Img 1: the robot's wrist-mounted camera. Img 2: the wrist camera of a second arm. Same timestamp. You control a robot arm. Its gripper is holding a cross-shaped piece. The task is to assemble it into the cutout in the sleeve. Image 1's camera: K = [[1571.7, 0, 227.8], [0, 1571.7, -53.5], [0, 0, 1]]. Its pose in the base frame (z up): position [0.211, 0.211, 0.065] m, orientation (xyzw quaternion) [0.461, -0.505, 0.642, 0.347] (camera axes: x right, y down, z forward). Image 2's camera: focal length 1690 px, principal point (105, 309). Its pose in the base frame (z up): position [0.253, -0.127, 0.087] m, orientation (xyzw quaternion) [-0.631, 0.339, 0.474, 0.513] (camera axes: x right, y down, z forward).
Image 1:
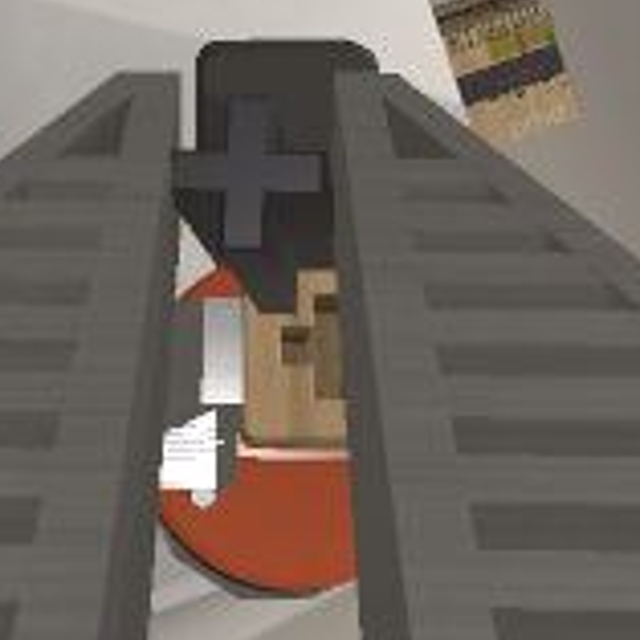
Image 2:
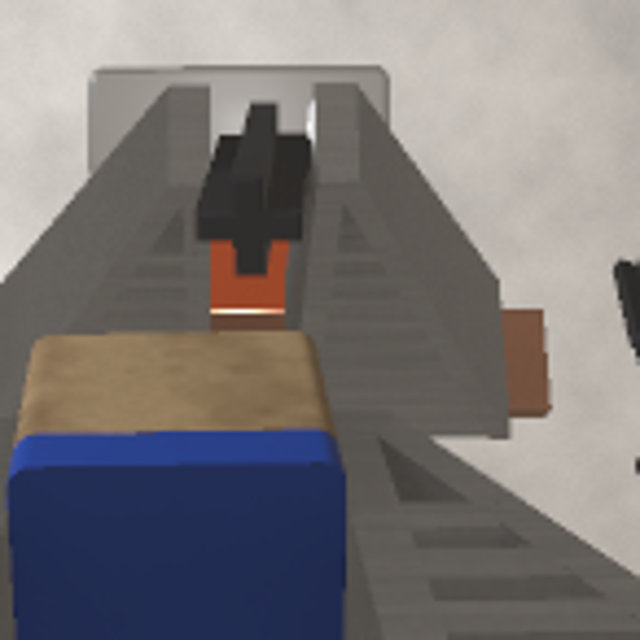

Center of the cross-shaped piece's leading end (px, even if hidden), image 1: (280, 251)
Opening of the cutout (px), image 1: (332, 345)
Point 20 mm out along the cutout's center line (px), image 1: (343, 324)
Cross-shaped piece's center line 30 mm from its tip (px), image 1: (252, 188)
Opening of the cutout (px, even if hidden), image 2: (175, 458)
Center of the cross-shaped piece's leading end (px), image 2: (248, 227)
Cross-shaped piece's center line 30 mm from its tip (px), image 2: (262, 158)
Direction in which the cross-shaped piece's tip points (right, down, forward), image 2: [-0.14, 0.34, -0.93]
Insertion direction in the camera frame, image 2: [-0.03, 0.36, -0.93]
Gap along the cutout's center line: 54.2 mm
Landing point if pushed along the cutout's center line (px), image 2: (281, 434)
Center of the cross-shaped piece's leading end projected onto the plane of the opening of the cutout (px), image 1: (265, 327)
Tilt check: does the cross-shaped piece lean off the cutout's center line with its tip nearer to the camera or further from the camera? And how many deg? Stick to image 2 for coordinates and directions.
Nearer, 1°
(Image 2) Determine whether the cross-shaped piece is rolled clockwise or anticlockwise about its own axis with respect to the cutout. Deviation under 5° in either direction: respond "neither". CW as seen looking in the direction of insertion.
neither
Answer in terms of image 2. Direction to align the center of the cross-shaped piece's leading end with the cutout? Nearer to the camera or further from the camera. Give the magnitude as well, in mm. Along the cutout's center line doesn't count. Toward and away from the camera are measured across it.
Further, 1.5 mm
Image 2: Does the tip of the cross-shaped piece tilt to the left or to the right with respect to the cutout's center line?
Left
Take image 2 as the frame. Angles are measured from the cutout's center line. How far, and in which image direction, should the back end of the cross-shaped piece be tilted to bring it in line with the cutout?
6° to the left
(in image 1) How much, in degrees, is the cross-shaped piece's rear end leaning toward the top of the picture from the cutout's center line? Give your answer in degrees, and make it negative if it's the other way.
-1
